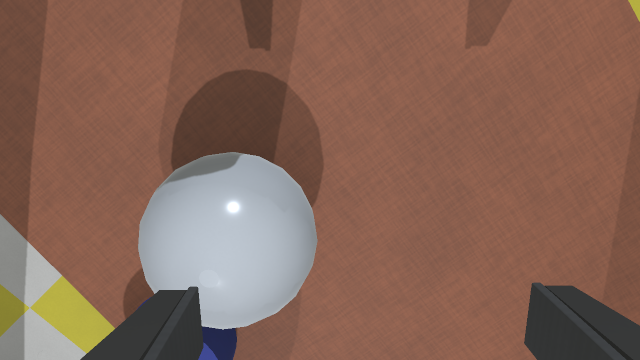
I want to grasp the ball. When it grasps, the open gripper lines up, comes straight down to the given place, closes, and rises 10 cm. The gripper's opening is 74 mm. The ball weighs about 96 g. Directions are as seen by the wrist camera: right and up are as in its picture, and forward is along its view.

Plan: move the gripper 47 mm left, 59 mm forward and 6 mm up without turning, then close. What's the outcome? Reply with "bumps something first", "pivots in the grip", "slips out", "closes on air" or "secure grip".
secure grip
